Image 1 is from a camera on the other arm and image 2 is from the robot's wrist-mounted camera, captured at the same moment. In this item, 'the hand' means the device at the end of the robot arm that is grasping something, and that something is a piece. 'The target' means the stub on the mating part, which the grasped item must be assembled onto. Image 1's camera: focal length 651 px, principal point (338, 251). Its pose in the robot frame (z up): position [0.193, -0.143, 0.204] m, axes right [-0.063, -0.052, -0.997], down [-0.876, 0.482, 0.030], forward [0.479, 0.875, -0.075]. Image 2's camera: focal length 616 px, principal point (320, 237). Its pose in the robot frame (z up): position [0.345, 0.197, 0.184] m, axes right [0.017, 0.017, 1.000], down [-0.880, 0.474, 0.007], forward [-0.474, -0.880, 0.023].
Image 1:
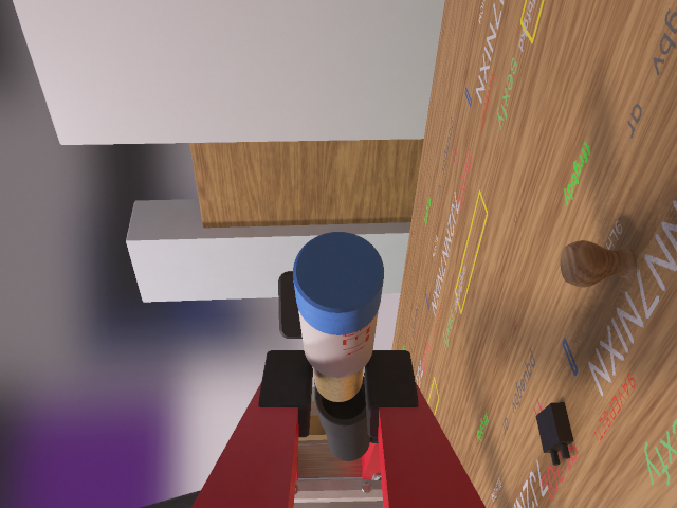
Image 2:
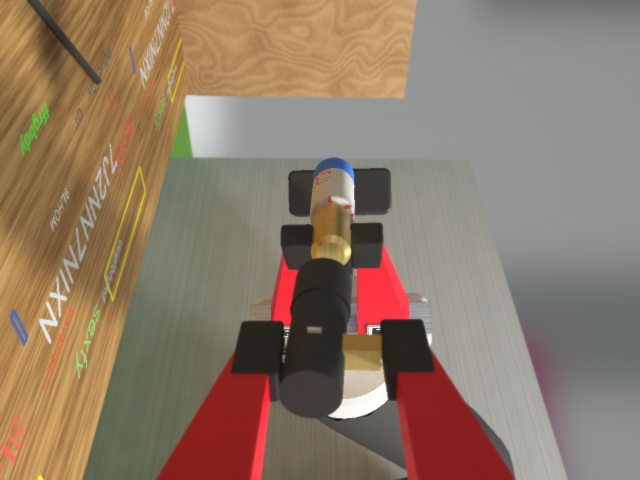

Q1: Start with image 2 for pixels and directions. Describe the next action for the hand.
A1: Tilt the piece's rear end 2 degrees to the right and 2 degrees toward the viewer, pivoting on its leading end. Shift the piece 1.7 mm to the right. Then slide it straight on.

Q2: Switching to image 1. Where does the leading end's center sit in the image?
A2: (344, 396)

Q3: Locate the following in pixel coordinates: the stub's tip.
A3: (338, 380)

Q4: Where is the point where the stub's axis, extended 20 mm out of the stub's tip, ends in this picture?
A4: (338, 401)

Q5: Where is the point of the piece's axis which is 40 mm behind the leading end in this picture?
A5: (348, 434)

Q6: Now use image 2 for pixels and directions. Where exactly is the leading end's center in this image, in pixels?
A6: (324, 280)

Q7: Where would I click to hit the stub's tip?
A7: (330, 255)

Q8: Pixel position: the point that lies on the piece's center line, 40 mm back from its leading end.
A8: (312, 374)

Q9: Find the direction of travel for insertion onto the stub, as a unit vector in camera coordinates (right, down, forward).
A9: [0.03, -0.47, 0.88]

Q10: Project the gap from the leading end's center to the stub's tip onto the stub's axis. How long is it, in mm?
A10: 15.4 mm

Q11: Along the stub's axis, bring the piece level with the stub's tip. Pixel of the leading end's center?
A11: (325, 255)

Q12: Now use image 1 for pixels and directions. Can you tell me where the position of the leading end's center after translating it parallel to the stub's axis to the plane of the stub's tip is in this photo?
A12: (344, 380)
